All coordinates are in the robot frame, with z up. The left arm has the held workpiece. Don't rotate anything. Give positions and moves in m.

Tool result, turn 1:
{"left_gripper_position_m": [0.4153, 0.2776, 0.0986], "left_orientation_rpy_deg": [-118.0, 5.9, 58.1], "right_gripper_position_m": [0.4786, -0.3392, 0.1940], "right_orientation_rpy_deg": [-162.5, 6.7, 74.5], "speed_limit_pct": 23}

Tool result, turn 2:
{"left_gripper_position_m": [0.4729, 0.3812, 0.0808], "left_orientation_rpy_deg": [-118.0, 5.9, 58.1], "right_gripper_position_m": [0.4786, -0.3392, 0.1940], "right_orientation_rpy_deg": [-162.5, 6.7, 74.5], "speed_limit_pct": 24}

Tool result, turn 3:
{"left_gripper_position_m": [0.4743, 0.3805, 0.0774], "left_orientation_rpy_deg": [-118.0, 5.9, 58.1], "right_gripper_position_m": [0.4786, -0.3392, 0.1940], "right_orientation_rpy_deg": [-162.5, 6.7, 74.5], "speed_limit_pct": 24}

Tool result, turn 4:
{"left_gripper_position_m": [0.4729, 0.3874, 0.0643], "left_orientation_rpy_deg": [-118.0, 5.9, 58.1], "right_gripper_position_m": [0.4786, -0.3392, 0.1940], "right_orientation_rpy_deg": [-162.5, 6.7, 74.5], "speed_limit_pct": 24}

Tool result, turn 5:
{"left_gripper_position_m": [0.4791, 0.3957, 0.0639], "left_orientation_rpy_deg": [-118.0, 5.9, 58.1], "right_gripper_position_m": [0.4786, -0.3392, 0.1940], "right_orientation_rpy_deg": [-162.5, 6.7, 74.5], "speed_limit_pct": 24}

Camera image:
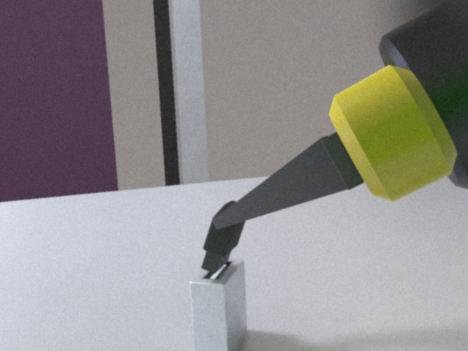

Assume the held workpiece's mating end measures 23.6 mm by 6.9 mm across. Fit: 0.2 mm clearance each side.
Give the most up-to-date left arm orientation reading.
[-118.0, 5.9, 58.1]
